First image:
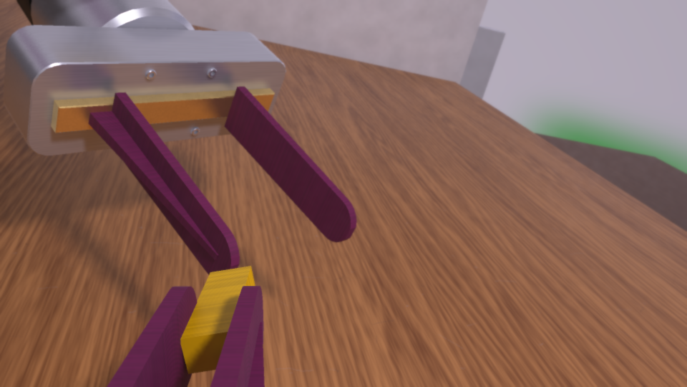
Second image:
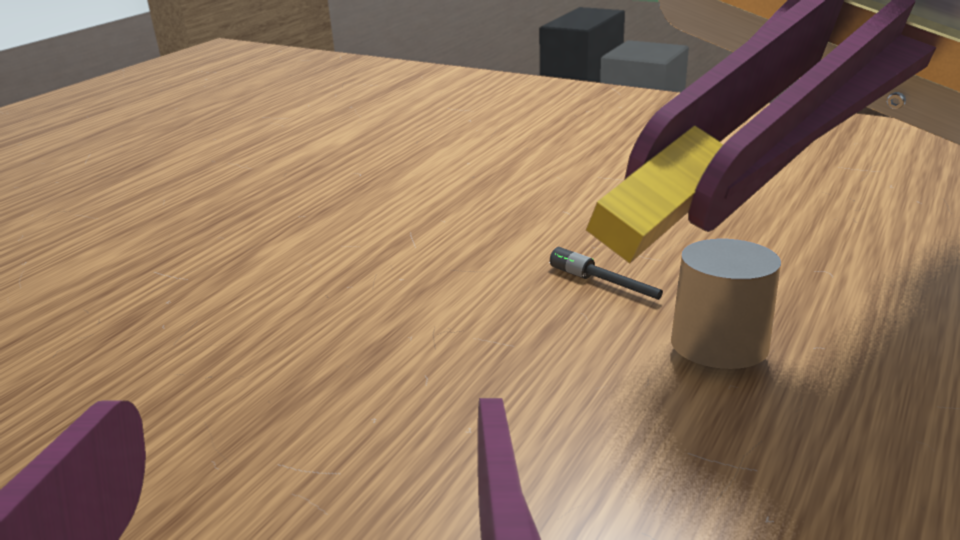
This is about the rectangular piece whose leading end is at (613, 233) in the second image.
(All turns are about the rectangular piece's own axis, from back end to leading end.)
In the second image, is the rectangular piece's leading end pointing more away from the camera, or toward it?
toward
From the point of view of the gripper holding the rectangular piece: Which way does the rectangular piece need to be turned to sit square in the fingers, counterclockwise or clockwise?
clockwise
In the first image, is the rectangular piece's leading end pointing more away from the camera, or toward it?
away
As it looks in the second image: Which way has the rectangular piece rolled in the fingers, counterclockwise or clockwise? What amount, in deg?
clockwise, 9.3°
